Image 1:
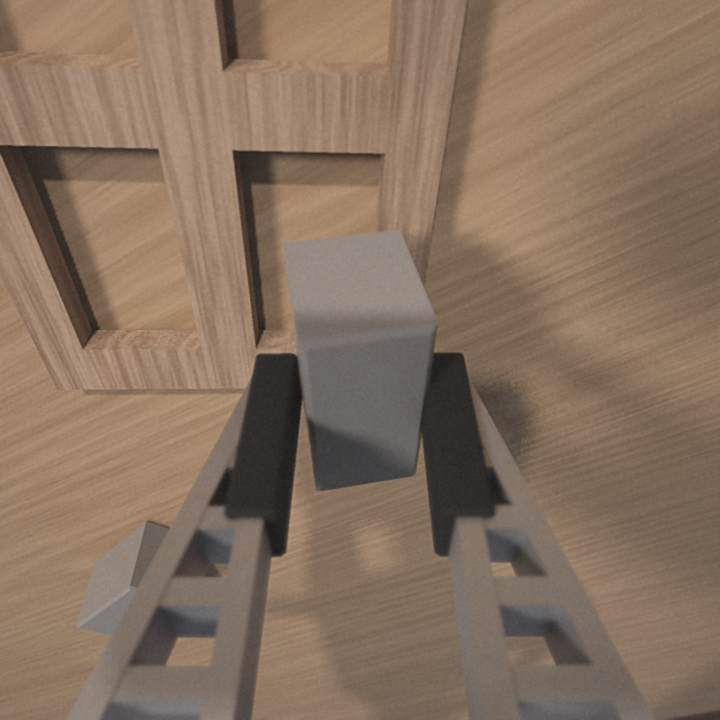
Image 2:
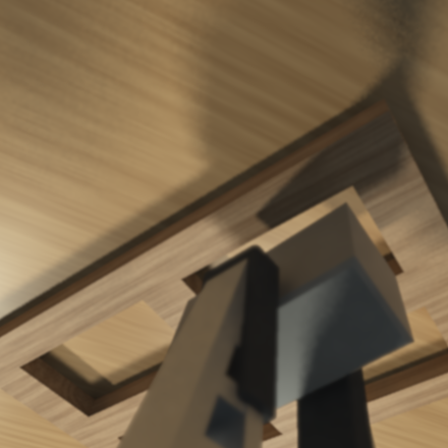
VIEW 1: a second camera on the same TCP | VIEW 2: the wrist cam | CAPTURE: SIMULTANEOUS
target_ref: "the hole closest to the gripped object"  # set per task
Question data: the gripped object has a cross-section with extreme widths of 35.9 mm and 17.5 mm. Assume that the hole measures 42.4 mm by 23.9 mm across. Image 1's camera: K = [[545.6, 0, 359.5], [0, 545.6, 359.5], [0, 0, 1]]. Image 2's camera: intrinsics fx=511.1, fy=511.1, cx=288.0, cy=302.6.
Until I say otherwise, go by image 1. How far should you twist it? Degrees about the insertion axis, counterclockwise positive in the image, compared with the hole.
-3
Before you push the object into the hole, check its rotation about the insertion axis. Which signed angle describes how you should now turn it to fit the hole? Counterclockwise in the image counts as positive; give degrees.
-3°
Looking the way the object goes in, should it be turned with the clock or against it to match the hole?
With it
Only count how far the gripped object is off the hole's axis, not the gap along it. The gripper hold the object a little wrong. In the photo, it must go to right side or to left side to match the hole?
Left side
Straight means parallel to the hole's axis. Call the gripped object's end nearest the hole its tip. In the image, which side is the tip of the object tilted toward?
Left
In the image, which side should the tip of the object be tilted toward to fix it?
Right
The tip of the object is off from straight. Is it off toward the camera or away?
toward
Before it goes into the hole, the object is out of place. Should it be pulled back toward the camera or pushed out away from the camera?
Pulled back
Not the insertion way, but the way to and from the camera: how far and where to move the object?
3.3 mm closer to the camera
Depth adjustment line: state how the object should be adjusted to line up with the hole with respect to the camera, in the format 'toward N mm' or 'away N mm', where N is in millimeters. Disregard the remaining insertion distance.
toward 3.3 mm
